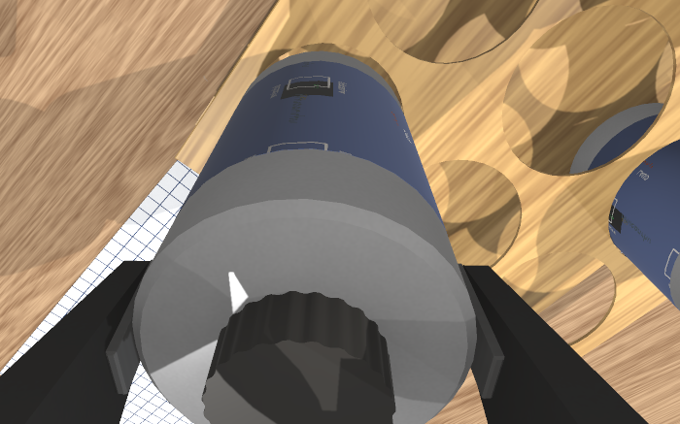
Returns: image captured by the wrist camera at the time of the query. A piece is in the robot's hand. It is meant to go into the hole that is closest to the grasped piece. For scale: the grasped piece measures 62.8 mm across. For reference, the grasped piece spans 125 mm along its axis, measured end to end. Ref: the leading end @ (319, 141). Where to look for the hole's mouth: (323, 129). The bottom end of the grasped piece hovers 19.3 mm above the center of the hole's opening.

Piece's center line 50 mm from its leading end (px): (314, 203)
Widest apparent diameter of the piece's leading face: 160 px
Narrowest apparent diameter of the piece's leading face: 155 px
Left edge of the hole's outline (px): (244, 134)
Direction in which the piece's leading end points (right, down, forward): [0.04, -0.57, 0.82]
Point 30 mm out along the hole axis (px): (325, 157)
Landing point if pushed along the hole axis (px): (318, 125)
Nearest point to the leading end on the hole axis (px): (324, 146)
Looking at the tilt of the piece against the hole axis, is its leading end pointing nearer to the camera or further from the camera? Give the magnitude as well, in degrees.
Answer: Nearer, 1°
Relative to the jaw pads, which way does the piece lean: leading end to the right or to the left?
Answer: Right
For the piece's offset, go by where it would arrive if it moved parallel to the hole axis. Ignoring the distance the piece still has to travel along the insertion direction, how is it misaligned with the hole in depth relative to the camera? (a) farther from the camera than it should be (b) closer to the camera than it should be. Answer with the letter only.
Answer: b
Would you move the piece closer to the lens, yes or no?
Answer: No
